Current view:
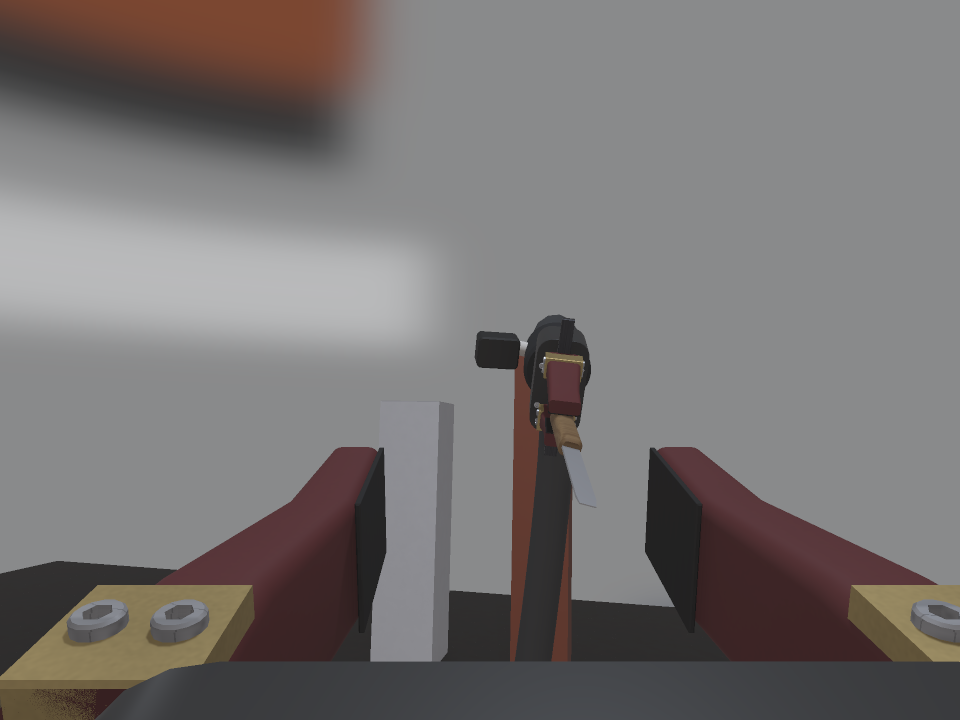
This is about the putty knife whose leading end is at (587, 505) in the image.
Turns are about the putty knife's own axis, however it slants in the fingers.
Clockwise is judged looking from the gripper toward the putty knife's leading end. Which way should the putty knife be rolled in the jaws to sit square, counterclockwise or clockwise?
Clockwise
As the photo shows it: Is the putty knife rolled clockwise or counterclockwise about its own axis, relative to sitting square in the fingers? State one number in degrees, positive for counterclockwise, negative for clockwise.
-10
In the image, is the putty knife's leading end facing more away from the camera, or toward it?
Toward
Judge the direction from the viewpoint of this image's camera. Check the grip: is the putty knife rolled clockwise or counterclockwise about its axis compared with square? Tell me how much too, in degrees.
Clockwise, 10°
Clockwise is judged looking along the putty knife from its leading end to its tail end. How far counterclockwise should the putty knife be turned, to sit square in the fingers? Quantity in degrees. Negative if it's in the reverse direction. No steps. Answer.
10
